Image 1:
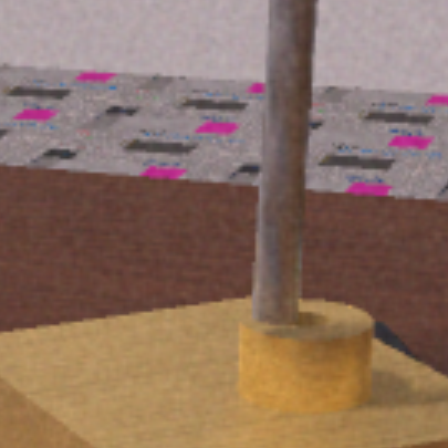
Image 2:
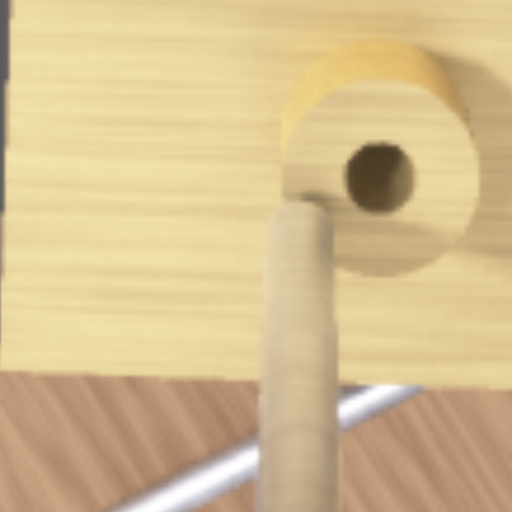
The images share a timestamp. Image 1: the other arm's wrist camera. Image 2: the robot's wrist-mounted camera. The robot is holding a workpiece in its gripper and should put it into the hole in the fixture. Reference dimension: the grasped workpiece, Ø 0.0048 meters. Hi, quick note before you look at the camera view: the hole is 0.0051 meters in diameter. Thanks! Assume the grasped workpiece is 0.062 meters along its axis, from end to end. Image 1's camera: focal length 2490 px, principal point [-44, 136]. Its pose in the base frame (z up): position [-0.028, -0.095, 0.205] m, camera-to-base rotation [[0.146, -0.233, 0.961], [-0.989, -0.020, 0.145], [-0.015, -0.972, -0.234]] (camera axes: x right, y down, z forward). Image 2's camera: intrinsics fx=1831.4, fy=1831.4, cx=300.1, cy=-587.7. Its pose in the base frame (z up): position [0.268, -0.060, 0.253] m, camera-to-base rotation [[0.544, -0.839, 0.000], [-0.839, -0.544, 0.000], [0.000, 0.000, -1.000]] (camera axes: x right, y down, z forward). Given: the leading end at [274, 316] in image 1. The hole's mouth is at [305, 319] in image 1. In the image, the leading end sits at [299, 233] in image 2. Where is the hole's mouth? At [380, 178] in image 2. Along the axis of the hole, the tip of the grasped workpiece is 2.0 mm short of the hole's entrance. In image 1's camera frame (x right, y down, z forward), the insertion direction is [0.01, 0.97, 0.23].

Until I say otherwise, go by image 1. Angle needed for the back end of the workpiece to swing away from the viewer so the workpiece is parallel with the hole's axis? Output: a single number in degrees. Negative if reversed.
3.5
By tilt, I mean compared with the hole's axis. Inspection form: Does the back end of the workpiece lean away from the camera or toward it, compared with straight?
The back end leans 3.5° toward the camera.
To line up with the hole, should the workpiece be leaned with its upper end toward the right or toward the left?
Its upper end should be leaned toward the left.
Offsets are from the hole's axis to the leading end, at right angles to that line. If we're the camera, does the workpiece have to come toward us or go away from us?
away from us
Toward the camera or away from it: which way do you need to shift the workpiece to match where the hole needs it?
Away
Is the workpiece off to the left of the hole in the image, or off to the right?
It's off to the left.
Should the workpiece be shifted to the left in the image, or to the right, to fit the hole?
It should be shifted to the right.
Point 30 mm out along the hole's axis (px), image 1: [311, 40]
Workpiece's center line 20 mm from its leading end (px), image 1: [285, 131]
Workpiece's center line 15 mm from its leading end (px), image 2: [299, 360]
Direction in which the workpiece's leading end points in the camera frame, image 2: [0.00, -0.07, 1.00]
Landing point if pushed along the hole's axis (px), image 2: [299, 220]
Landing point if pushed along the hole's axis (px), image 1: [274, 335]
